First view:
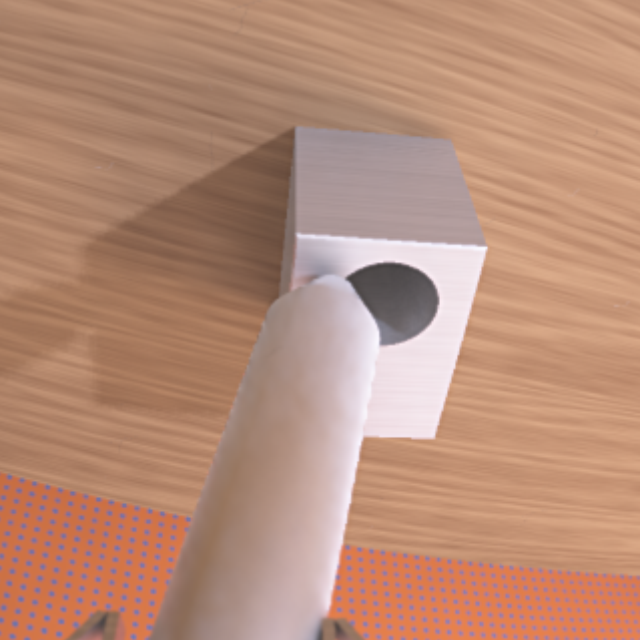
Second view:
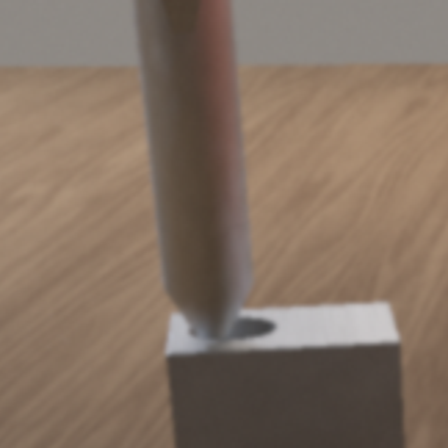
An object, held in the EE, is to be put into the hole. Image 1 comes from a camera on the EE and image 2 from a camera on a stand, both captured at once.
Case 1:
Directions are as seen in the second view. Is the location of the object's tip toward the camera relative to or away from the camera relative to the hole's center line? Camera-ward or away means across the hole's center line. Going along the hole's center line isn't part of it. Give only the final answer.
Toward
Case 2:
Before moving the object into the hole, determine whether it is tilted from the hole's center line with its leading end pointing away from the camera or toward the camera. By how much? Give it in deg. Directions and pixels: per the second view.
12° away
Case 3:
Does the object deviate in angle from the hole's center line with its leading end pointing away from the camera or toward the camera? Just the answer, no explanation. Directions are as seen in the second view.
Away
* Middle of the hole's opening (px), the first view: (385, 305)
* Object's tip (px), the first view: (332, 292)
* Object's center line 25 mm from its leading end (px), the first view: (310, 372)
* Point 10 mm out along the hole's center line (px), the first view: (389, 336)
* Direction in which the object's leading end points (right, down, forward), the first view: [0.16, -0.51, 0.84]
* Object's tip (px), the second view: (213, 331)
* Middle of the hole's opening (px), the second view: (232, 328)
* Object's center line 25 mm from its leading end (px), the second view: (204, 242)
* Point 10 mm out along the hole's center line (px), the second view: (230, 292)
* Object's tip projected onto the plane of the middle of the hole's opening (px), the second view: (213, 342)
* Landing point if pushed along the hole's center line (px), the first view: (332, 284)
